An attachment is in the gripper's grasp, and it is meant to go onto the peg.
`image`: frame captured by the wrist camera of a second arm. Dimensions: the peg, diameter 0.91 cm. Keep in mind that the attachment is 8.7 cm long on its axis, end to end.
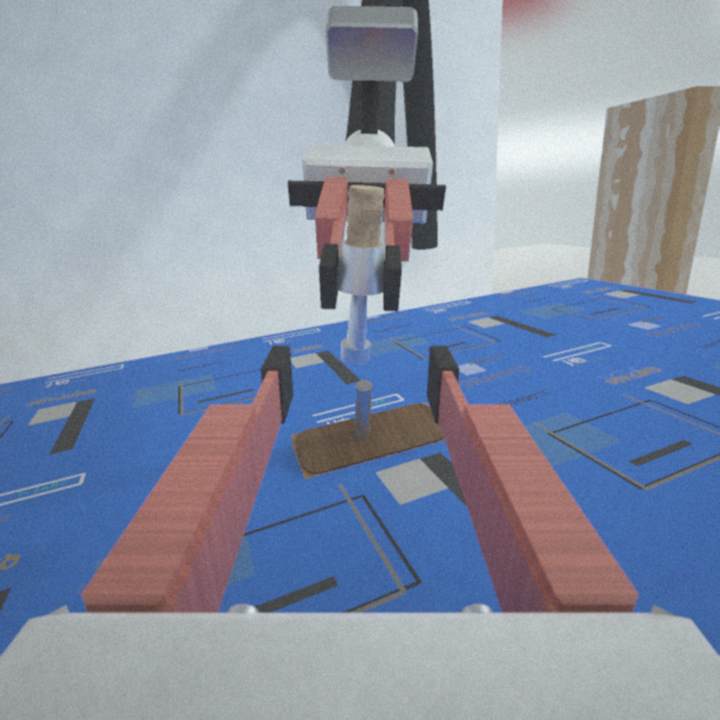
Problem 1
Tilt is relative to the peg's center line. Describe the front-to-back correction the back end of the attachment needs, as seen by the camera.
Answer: Leaning toward the camera
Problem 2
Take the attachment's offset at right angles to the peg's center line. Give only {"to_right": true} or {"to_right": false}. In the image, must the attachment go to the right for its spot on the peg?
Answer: {"to_right": true}
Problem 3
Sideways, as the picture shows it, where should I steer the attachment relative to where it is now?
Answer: Further right
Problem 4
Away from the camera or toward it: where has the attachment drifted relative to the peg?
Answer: Away from it
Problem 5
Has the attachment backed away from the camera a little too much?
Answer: Yes
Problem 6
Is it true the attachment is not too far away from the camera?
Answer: No
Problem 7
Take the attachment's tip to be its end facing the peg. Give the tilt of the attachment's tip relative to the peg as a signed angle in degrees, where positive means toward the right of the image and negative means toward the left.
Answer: -2°
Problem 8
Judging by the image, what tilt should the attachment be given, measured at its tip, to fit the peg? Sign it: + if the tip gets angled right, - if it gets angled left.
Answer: 2°
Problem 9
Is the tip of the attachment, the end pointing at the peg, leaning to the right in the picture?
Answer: No
